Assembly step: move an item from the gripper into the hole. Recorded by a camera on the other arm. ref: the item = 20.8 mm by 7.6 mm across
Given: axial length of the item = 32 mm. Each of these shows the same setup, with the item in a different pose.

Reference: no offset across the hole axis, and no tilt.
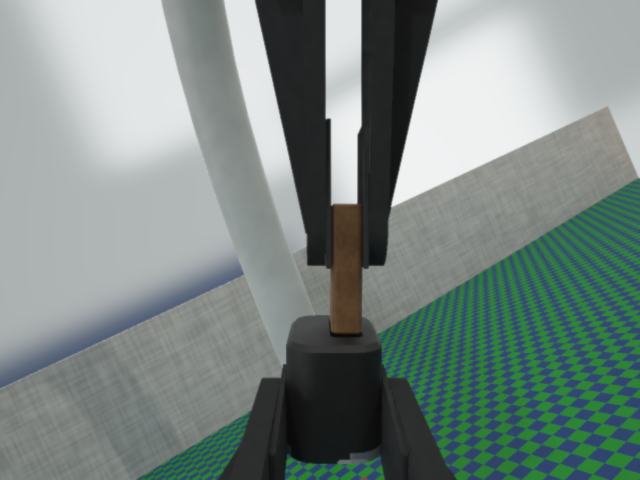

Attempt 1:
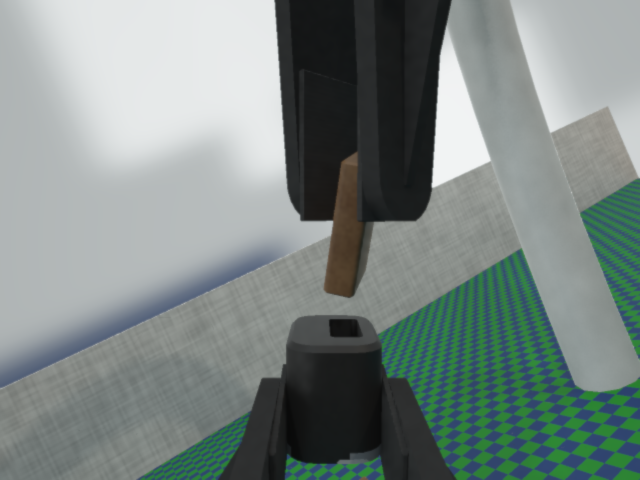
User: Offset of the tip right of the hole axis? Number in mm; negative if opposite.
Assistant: 0.2
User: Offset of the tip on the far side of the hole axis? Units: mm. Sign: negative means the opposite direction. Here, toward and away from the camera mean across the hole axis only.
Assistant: -3.2
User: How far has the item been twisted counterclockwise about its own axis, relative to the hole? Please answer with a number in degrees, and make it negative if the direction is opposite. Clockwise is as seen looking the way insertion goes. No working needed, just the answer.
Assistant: -13.2
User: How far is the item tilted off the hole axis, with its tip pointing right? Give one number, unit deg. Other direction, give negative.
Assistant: -8.2
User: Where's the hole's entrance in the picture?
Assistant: (344, 327)
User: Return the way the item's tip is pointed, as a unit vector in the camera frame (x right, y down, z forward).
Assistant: [-0.13, 0.94, 0.32]
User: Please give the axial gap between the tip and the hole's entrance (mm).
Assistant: 12.9 mm
